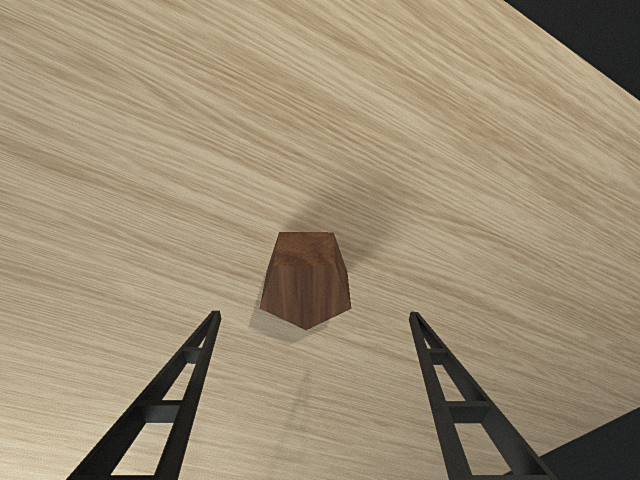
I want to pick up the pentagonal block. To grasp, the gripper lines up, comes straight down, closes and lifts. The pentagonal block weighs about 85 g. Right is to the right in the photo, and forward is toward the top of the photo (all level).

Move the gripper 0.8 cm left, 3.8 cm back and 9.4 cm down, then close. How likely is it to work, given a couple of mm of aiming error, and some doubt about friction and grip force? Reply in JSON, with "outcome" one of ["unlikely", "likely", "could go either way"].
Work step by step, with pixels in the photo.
Open fingertips: (248, 252) and (361, 253)
Their height above the table: 2.7 cm
Way in: clear.
The fingers overlap it by 1.6 cm from their tips.
Width at the pads: 4.5 cm
Once gripped, the pads press on it about 20° from head-on.
Weight: about 85 g
Center of mass: (306, 278), 3.0 cm horizontally from the middle of where it's gripped
The pads can hold that.
Answer: {"outcome": "likely"}

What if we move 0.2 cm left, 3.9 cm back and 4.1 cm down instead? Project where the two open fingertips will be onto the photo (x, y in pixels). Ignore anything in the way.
(243, 307) and (380, 307)

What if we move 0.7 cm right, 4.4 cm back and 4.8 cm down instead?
(261, 303) and (392, 304)

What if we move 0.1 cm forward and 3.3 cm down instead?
(235, 265) and (395, 266)

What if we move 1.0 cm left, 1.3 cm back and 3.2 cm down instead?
(219, 285) and (373, 286)
